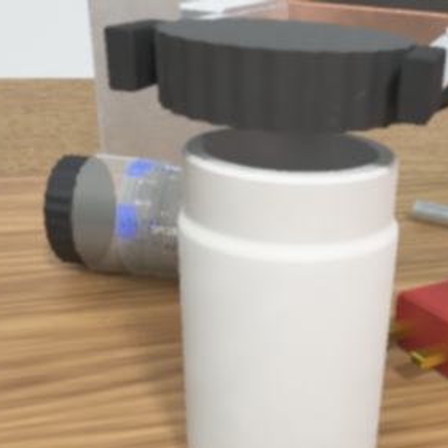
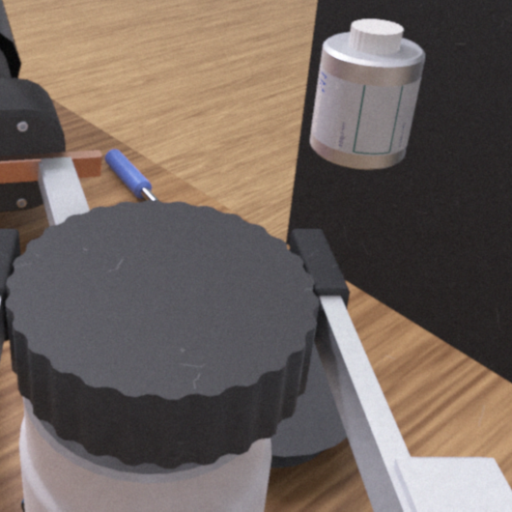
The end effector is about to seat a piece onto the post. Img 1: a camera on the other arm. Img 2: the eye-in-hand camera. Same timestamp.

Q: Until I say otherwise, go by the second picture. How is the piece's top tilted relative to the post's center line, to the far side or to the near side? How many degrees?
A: 0°
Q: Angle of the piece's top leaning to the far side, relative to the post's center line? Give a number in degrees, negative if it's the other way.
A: 0
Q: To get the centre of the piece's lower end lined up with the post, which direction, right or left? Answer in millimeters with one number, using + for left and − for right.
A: 2
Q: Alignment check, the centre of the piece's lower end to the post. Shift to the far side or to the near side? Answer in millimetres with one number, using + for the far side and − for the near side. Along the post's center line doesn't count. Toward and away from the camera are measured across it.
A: 2
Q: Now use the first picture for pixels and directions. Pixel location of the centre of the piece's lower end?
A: (286, 104)
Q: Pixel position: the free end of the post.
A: (291, 148)
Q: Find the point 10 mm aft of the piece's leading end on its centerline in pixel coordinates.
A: (287, 60)
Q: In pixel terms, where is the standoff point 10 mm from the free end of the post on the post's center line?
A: (292, 106)
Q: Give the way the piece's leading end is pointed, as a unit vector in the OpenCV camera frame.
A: [-0.06, 0.86, 0.51]
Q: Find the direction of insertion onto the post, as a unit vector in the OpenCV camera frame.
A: [-0.06, 0.86, 0.51]
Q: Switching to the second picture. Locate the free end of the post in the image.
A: (146, 370)
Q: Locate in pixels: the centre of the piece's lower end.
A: (158, 342)
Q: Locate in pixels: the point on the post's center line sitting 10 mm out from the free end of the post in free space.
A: (147, 335)
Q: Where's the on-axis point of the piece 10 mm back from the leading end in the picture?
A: (159, 304)
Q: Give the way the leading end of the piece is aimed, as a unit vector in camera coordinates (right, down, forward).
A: [0.00, 0.89, 0.45]
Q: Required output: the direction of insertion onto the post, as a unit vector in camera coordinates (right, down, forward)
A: [0.00, 0.89, 0.45]
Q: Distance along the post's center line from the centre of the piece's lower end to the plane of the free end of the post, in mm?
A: 10 mm
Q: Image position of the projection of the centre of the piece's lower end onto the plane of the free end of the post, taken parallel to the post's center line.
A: (157, 377)
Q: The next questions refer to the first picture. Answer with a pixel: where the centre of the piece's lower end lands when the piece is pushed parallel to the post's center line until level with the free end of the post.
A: (285, 145)
